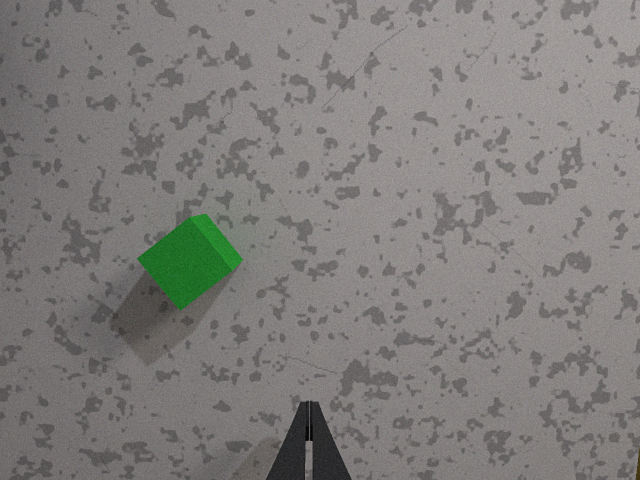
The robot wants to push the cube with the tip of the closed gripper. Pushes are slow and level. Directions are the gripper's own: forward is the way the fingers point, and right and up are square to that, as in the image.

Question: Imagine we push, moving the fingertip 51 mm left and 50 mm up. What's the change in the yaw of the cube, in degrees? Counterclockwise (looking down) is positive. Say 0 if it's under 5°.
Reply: -35

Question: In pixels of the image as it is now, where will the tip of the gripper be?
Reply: (176, 281)

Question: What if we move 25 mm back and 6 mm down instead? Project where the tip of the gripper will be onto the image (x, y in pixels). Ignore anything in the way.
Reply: (308, 460)

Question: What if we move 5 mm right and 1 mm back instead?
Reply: (322, 408)

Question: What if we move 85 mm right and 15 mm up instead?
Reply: (523, 370)

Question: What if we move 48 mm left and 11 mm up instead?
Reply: (187, 381)

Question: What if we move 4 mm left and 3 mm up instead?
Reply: (299, 400)
